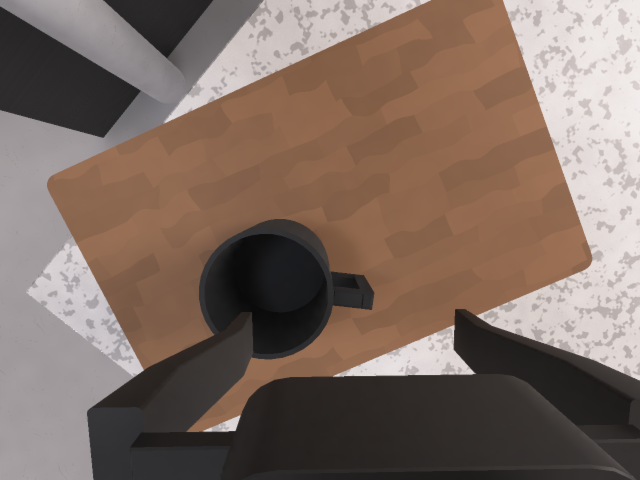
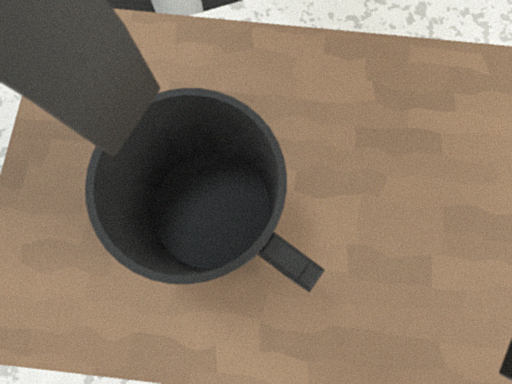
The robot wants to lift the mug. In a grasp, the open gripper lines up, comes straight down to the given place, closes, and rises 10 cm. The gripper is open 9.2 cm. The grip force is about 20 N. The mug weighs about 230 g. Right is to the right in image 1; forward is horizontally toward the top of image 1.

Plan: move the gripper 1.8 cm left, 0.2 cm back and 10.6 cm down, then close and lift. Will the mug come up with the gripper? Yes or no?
Yes

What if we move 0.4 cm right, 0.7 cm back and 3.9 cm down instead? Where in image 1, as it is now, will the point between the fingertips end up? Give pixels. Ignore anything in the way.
[353, 317]

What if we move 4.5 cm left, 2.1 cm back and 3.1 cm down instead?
[265, 347]

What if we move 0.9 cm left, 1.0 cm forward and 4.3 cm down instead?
[330, 285]

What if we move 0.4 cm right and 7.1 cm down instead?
[347, 290]

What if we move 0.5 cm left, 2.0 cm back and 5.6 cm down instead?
[335, 327]

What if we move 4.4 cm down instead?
[345, 302]

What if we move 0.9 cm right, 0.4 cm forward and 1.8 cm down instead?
[368, 310]
